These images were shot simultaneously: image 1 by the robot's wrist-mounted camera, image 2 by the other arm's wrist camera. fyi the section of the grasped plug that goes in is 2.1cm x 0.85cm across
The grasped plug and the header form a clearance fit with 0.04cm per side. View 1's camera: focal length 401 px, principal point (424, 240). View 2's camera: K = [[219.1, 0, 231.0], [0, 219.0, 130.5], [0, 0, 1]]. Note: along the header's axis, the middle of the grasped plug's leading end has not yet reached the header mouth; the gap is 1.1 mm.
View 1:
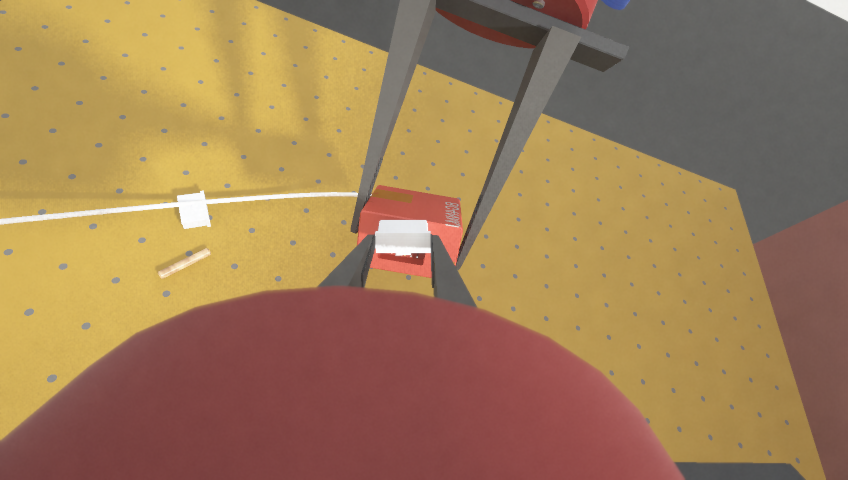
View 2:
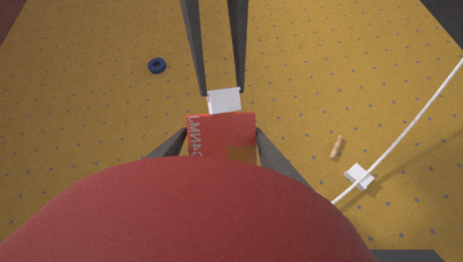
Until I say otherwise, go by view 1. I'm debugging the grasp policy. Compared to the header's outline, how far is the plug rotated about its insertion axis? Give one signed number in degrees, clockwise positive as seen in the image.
-8.5°

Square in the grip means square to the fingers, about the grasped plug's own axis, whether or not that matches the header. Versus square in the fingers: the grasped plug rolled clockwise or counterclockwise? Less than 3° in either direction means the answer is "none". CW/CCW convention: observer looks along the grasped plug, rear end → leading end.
none

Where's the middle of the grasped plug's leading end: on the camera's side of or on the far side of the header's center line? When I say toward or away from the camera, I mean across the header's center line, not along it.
Camera's side
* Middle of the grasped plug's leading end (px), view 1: (403, 228)
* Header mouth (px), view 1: (401, 253)
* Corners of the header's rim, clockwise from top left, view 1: (379, 239), (426, 247), (423, 265), (377, 257)
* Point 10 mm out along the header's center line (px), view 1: (399, 262)
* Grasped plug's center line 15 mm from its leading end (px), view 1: (403, 242)
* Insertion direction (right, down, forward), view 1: [0.05, -0.38, 0.92]
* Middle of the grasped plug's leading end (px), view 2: (225, 112)
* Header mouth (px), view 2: (222, 113)
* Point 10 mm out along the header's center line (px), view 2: (221, 99)
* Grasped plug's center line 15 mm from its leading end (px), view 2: (222, 90)
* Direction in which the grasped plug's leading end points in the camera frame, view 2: [0.14, 0.98, 0.13]
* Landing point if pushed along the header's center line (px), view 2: (225, 113)
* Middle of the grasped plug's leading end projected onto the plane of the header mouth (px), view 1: (403, 227)

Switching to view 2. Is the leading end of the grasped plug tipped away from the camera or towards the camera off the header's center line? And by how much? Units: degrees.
Away, 0.2°

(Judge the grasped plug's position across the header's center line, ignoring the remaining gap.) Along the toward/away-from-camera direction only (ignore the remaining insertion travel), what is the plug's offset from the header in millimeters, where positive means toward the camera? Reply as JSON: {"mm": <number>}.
{"mm": 12.2}

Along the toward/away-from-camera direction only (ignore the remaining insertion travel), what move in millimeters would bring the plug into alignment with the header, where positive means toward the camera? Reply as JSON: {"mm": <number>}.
{"mm": -12.2}

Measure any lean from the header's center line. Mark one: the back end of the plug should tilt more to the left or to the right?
right
